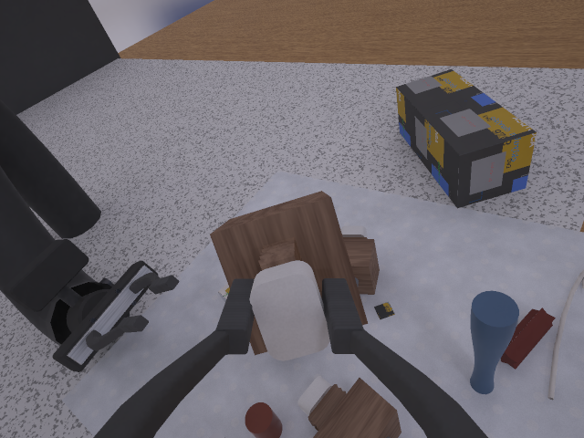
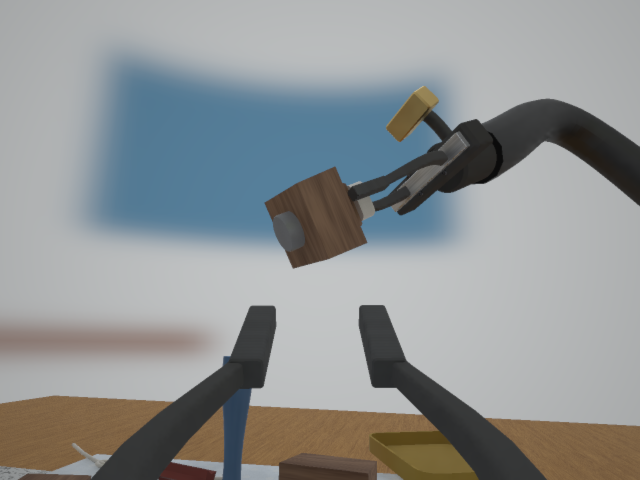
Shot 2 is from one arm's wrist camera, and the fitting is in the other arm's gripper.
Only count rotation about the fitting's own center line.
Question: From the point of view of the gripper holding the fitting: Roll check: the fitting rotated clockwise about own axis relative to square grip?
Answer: No
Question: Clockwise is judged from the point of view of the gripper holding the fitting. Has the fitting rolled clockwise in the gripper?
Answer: No
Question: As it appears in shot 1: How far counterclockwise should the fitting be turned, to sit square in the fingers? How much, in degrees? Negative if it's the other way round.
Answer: -17.2
